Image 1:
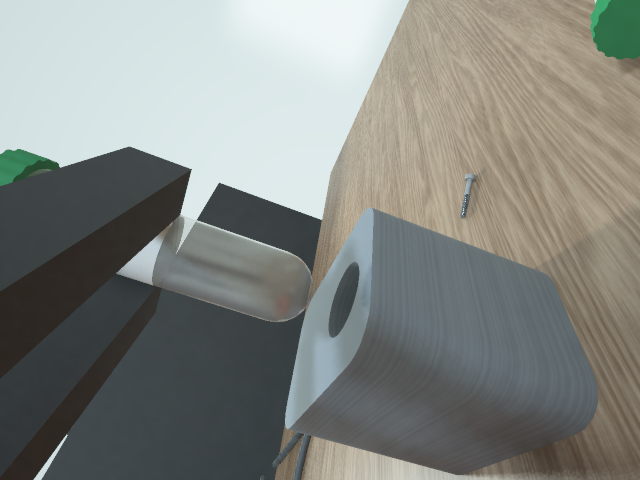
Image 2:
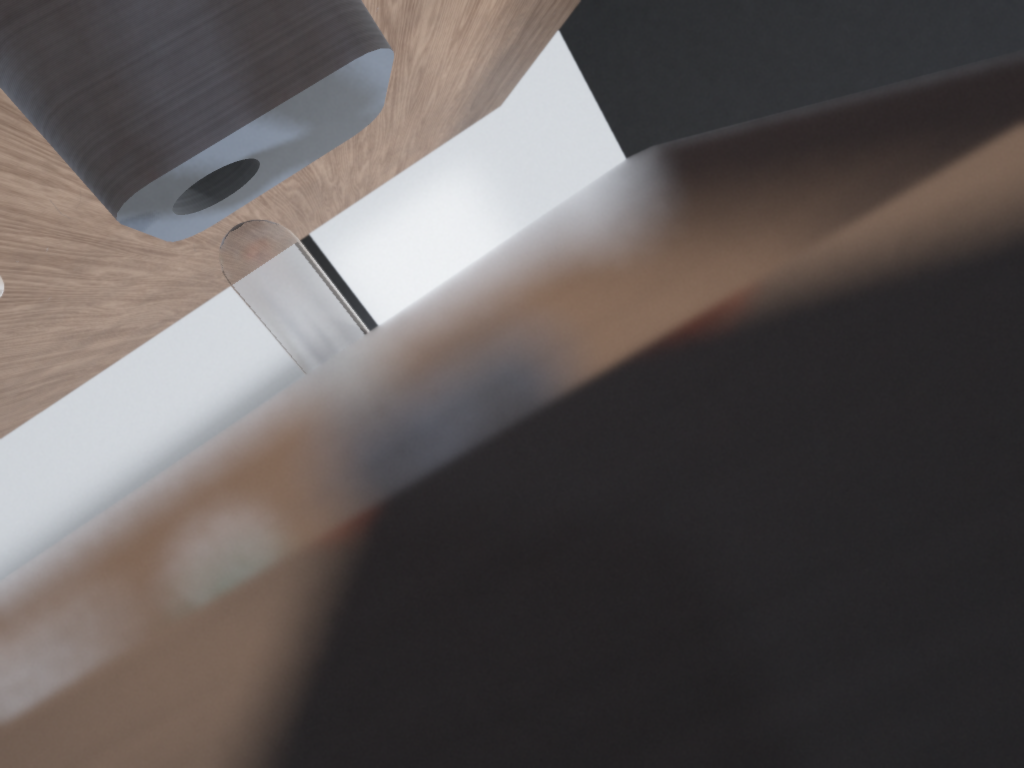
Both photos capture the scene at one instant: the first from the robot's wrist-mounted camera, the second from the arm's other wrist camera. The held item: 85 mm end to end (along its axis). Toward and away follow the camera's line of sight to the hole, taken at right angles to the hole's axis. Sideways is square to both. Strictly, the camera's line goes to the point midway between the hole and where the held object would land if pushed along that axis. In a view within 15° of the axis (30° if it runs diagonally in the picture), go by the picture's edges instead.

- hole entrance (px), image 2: [217, 187]
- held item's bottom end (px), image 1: [310, 296]
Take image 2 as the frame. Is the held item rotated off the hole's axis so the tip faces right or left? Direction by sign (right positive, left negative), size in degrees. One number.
0.0
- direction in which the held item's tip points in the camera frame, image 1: [0.93, 0.33, 0.15]
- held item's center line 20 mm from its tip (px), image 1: [245, 275]
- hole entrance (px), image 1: [343, 298]
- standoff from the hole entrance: 11 mm
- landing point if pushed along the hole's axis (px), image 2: [205, 187]
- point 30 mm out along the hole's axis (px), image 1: [251, 268]
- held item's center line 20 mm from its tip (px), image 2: [290, 293]
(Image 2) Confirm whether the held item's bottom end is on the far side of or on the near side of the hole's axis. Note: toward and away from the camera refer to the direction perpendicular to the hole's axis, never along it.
near side
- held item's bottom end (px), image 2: [236, 226]
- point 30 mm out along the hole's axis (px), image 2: [296, 285]
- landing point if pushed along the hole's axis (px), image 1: [344, 307]
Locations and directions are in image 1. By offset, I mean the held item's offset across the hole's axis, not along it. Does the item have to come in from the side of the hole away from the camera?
No
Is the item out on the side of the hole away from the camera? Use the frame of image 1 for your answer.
No
